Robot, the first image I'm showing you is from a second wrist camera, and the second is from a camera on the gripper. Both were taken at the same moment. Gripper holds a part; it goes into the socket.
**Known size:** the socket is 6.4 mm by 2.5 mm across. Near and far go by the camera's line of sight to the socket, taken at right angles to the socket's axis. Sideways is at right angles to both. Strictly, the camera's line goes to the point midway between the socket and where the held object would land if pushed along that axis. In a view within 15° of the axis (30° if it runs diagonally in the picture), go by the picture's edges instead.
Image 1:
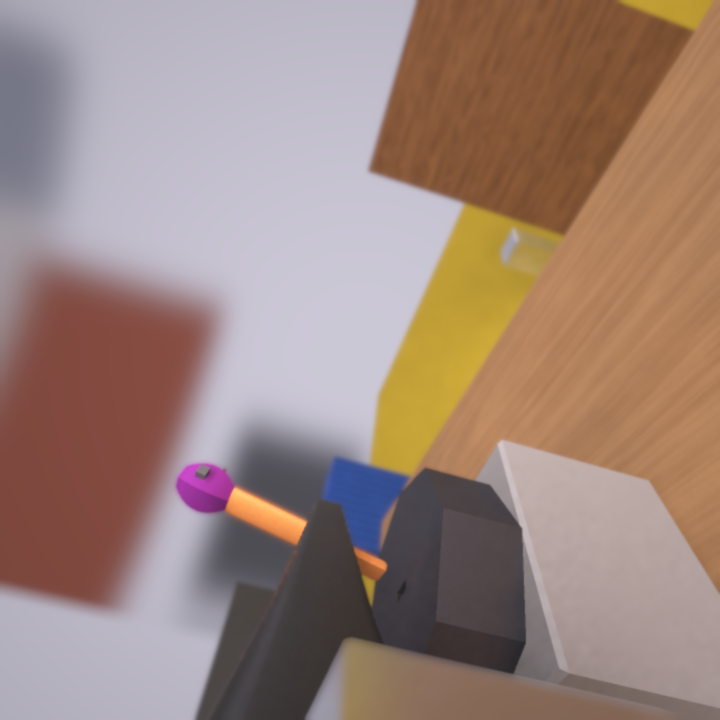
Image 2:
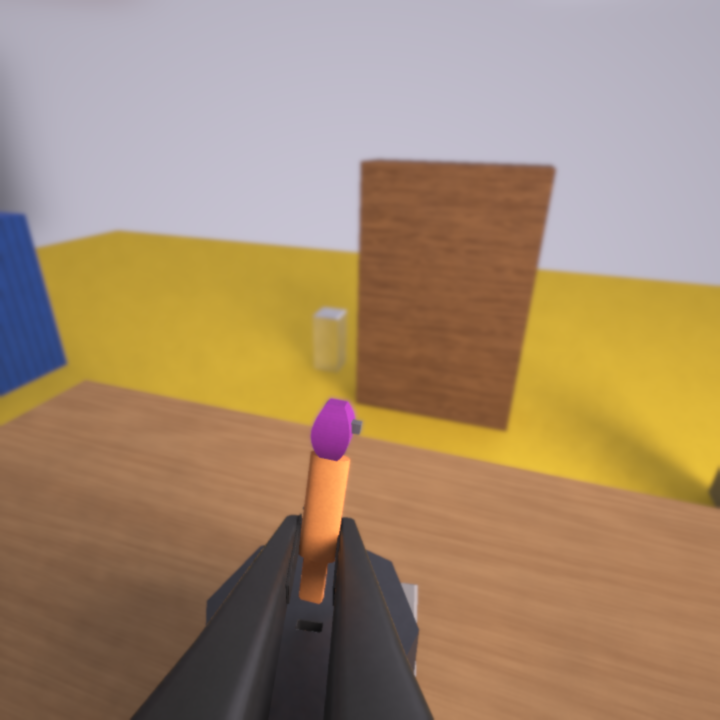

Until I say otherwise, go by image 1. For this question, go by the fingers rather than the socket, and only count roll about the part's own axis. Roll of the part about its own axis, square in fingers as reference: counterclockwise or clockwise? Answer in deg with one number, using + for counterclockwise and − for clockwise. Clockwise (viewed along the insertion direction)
-8.3
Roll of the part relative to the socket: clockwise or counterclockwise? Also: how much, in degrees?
Clockwise, 2.9°
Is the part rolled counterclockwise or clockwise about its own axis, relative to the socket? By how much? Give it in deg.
Clockwise, 2.9°
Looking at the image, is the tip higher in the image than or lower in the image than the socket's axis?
Higher
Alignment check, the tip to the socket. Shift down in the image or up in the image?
Down
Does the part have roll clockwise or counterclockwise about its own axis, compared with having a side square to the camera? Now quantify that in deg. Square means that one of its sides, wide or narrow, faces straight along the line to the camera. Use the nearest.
Counterclockwise, 34.7°
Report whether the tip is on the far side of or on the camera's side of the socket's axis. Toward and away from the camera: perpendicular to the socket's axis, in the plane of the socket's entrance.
Far side
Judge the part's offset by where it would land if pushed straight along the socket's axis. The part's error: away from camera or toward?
Away from the camera.
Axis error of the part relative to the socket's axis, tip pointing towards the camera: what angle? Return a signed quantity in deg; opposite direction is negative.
0.5
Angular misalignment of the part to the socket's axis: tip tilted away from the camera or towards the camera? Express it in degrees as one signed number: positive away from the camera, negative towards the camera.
-0.5
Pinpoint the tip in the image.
(382, 572)
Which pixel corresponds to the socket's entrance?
(400, 591)
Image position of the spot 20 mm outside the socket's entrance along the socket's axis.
(319, 572)
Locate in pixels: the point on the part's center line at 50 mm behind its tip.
(197, 484)
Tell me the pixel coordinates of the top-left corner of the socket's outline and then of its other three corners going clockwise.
(405, 579), (405, 589), (396, 603), (396, 593)
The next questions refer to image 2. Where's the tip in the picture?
(310, 598)
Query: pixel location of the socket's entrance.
(309, 625)
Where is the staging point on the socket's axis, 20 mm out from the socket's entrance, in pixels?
(307, 569)
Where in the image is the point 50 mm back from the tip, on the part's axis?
(334, 421)
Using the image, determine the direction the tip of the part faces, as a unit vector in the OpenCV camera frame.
[-0.14, 0.95, 0.29]
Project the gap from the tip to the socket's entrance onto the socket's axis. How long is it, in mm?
4.6 mm
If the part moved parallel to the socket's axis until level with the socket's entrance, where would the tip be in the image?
(311, 610)
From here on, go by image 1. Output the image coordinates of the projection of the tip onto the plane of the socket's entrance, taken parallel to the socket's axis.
(400, 577)
